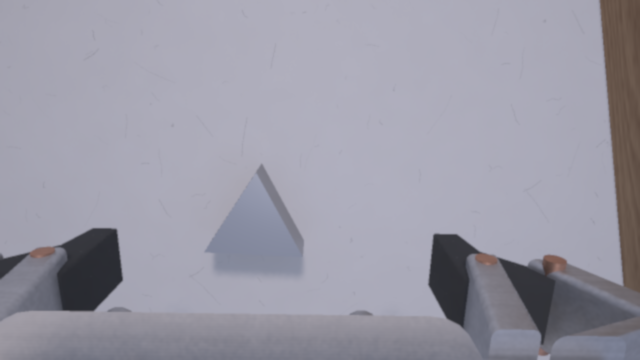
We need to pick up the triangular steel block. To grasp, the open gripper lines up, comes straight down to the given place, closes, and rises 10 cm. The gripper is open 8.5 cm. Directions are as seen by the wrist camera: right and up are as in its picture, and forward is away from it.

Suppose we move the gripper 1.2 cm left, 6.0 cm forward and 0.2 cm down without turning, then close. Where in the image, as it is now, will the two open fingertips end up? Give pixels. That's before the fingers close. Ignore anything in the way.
(161, 234) and (362, 237)

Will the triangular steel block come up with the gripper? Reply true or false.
true
